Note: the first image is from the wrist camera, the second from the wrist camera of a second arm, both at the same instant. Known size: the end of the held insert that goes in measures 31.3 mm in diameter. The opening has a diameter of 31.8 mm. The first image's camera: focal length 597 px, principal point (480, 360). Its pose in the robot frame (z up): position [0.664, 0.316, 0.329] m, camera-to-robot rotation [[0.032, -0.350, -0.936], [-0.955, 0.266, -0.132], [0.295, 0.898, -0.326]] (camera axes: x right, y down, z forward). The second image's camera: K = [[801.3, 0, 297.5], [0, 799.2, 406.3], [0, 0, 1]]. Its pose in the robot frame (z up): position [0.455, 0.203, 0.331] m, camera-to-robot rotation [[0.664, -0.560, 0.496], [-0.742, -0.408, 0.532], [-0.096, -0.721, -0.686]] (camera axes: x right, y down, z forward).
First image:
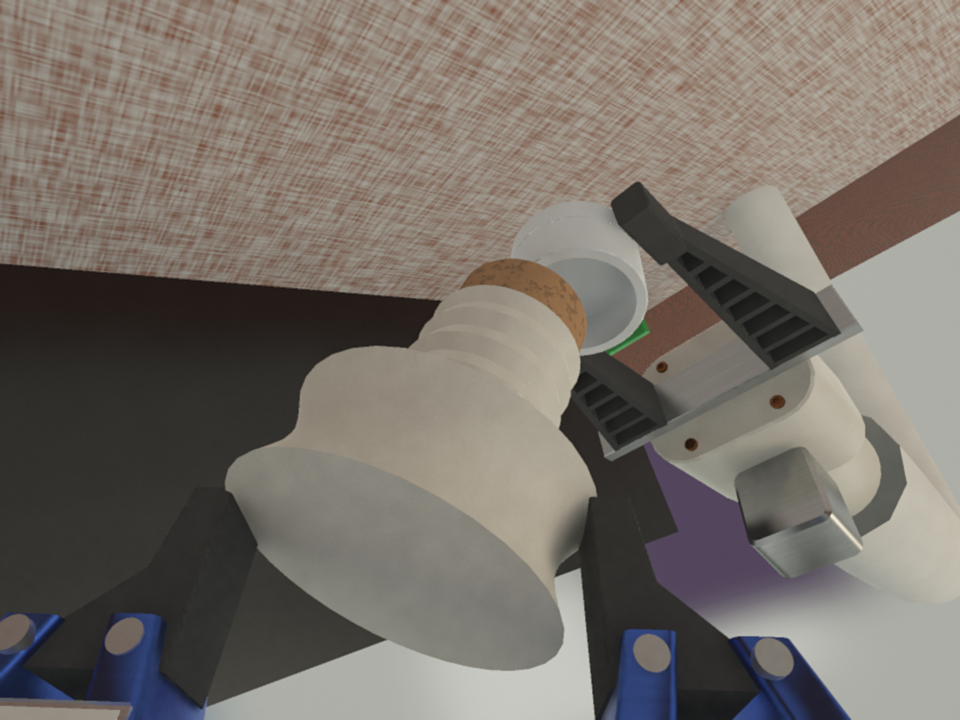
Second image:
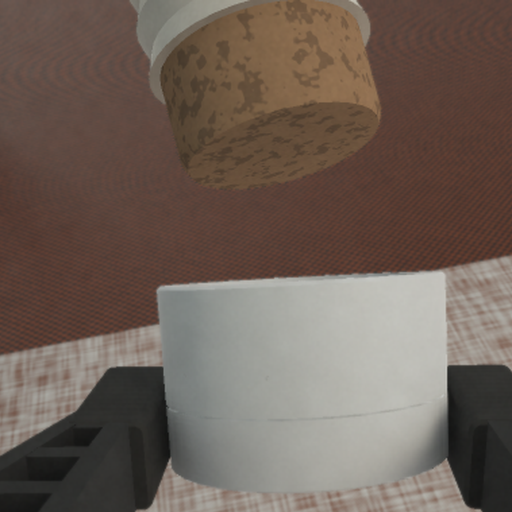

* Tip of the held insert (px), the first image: (523, 312)
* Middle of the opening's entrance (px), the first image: (577, 306)
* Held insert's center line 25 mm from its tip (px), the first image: (485, 383)
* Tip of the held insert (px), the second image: (283, 150)
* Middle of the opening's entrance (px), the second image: (300, 278)
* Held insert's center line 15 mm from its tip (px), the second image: (259, 56)
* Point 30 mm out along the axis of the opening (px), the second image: (288, 38)
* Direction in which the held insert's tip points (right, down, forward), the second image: [0.25, 0.97, -0.04]
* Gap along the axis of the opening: 19 mm
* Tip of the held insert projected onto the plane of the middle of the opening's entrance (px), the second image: (290, 277)
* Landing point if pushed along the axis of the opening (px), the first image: (524, 266)

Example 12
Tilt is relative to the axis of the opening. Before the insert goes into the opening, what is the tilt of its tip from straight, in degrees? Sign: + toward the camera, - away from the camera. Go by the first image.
-2°

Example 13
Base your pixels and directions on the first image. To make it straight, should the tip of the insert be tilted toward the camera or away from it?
The tip should be tilted 2° toward the camera.

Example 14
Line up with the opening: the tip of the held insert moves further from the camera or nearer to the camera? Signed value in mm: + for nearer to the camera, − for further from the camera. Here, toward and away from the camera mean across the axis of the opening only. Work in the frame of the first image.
-14

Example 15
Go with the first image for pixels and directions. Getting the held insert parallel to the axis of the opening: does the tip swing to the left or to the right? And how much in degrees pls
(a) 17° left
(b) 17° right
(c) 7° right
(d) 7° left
a

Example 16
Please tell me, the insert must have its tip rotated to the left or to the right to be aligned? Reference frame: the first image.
To the left.

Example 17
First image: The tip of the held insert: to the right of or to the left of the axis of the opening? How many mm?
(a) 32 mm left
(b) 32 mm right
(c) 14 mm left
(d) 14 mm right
c

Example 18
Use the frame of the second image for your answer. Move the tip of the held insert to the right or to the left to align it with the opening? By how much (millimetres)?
1 mm right

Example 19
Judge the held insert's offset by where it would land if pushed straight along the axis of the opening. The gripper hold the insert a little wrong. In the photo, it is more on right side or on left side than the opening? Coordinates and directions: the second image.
Left side

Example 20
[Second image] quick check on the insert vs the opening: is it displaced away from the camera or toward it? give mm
away from the camera, 19 mm

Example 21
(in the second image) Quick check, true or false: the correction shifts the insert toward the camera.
True
